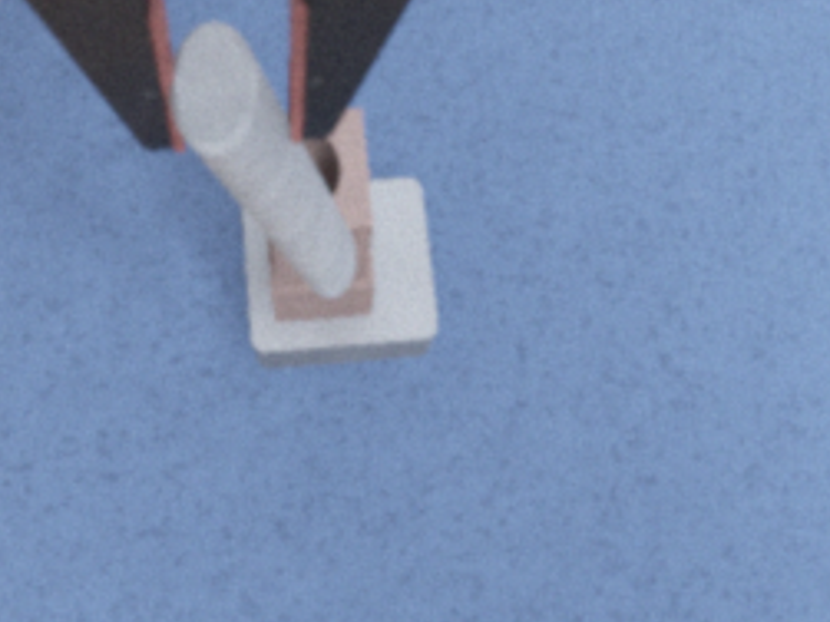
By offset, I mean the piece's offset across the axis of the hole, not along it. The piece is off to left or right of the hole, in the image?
Right
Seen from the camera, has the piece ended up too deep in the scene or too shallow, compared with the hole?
Too shallow
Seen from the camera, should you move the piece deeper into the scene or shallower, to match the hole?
Deeper
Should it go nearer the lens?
No
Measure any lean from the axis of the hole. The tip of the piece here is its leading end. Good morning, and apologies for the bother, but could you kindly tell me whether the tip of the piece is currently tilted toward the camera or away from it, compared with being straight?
Away
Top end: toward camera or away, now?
toward
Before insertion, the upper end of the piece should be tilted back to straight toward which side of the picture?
Right
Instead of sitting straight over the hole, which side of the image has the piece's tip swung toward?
Right
